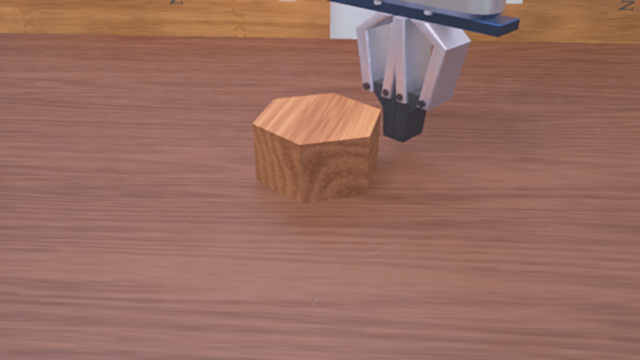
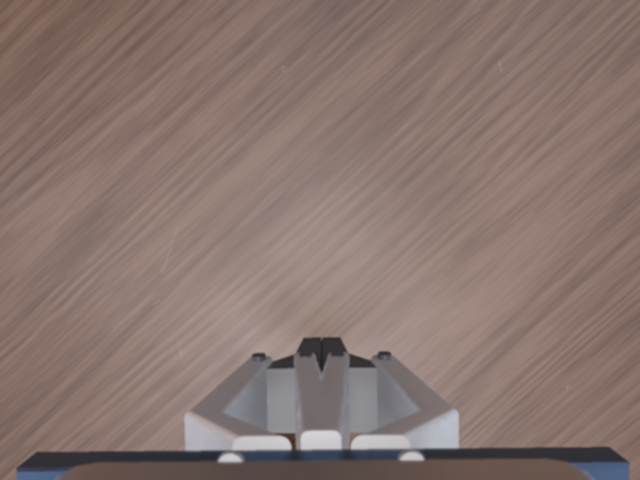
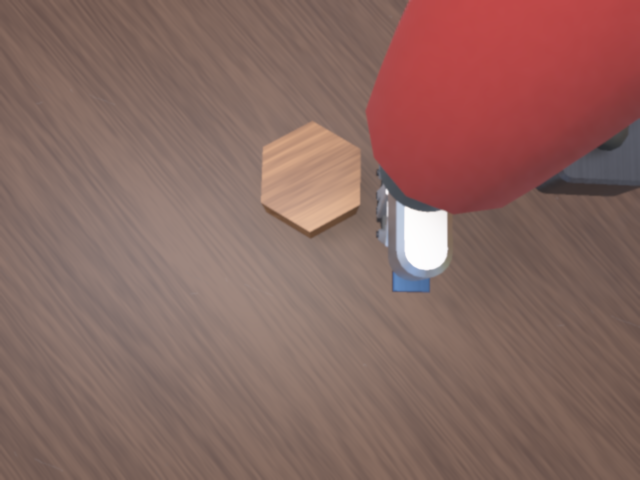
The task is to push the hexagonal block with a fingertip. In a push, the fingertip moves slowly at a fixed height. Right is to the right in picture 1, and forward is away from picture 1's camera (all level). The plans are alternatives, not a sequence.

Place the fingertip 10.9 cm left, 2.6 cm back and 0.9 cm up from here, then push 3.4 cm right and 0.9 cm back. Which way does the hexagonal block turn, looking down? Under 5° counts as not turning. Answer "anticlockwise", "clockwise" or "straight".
anticlockwise

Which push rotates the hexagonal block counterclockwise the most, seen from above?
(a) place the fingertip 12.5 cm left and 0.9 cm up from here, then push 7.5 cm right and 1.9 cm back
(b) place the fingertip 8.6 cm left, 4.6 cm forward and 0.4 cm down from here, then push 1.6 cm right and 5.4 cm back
(b)

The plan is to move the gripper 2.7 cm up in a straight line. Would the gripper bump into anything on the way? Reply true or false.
false

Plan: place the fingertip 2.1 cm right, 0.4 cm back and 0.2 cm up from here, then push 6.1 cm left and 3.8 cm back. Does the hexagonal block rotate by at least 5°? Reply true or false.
true

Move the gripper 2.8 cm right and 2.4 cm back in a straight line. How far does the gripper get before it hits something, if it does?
All the way

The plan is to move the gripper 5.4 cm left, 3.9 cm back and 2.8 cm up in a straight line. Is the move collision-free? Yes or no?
No

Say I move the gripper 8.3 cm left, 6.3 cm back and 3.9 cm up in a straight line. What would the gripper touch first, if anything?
The hexagonal block

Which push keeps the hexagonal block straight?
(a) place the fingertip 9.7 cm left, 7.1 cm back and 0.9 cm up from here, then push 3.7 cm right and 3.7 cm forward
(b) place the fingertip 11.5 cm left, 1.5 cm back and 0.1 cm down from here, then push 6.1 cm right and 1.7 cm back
(a)

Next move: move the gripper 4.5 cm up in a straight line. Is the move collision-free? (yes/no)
yes
